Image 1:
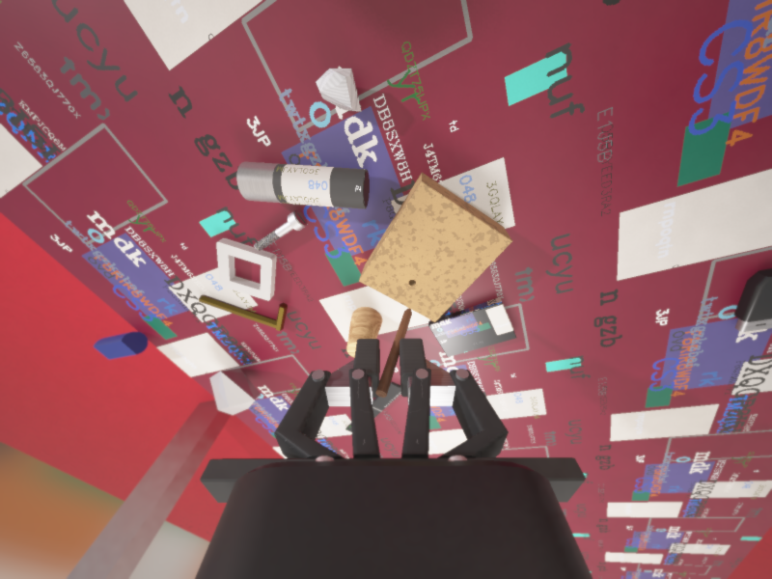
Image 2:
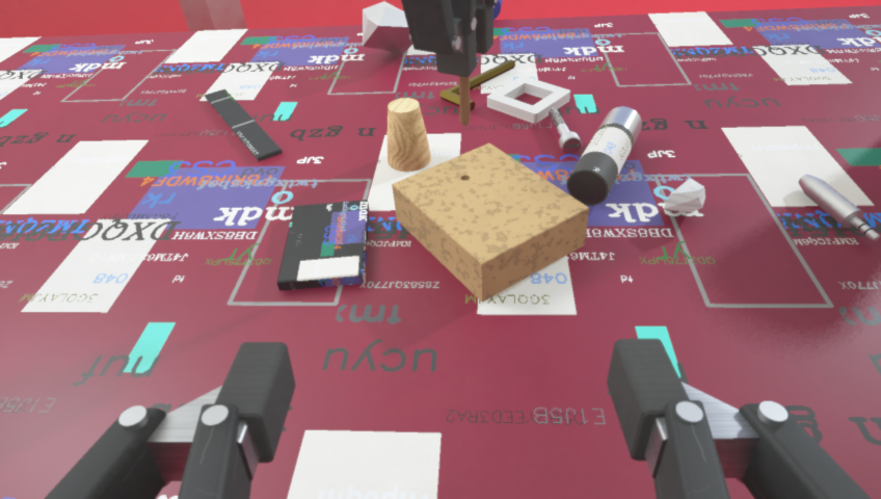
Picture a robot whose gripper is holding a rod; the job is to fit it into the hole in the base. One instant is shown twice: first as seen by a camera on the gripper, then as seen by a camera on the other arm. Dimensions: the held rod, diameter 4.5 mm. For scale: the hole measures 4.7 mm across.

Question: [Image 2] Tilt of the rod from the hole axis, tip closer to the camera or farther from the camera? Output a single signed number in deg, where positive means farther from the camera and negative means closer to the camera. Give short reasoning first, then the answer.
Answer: If it were straight, the rod would be seen about 61° from end-on
It's seen about 71° from end-on
Its back end leans 71 - 61 = 10° farther from the camera, so its tip points closer to the camera
Answer: -10

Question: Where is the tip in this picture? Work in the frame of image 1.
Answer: (409, 309)

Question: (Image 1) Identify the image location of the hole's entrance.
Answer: (412, 282)

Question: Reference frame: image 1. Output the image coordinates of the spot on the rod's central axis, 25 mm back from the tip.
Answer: (397, 344)

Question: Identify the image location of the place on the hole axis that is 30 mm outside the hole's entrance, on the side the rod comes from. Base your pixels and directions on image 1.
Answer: (410, 313)

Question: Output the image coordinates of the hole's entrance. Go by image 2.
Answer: (465, 177)

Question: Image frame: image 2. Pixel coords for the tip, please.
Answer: (465, 125)

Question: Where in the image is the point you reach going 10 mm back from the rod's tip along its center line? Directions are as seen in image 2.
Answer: (464, 103)

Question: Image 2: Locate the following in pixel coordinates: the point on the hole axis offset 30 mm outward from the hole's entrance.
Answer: (463, 121)

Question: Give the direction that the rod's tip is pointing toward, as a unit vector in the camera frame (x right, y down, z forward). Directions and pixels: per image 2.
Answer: [0.03, 0.86, 0.51]

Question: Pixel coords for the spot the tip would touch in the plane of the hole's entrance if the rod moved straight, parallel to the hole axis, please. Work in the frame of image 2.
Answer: (466, 177)

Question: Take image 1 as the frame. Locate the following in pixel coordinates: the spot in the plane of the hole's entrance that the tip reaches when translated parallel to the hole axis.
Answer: (411, 282)

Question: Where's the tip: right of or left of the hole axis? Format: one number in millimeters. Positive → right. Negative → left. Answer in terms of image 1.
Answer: -0.7

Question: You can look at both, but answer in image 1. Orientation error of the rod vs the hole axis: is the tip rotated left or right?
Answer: Right
